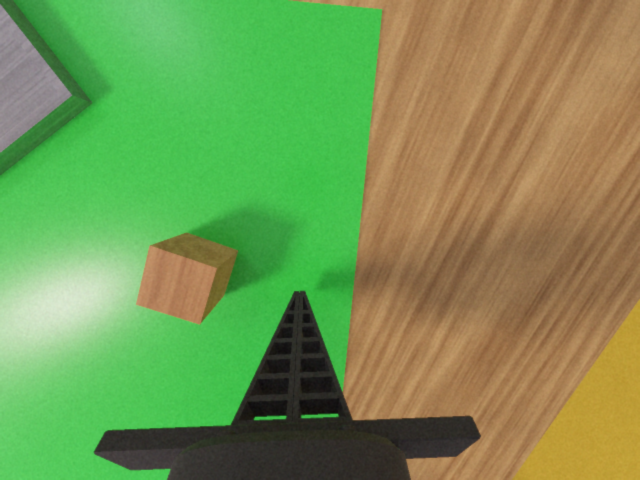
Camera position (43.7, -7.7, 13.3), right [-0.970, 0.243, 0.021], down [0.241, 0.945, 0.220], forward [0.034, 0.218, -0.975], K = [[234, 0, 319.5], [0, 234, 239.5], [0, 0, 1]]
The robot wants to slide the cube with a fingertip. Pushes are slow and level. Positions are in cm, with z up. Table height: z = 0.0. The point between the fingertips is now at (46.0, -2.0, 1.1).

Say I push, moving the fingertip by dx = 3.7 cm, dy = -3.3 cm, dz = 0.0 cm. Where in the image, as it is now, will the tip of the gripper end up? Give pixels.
(218, 259)

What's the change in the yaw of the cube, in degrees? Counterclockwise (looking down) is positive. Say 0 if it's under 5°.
16

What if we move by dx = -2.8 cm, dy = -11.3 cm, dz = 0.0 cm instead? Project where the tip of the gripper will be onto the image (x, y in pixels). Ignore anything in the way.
(294, 61)

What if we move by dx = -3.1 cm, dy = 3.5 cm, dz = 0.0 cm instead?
(366, 338)

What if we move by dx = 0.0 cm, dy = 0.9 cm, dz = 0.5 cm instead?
(304, 316)
